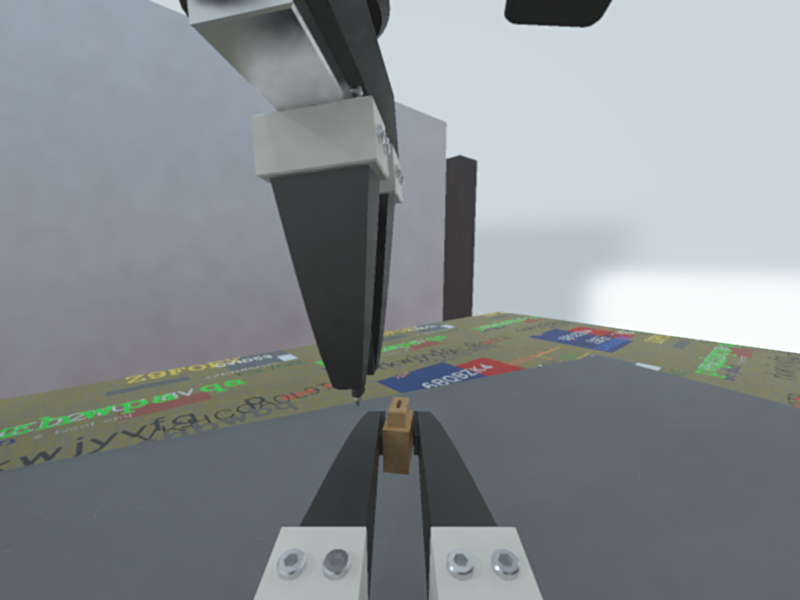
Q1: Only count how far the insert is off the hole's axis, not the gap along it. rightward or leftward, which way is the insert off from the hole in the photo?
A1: leftward
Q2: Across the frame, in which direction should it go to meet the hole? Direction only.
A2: right
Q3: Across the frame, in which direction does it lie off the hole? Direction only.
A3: left
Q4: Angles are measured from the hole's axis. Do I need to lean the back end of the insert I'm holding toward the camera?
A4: No.
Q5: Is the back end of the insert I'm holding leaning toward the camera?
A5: Yes.
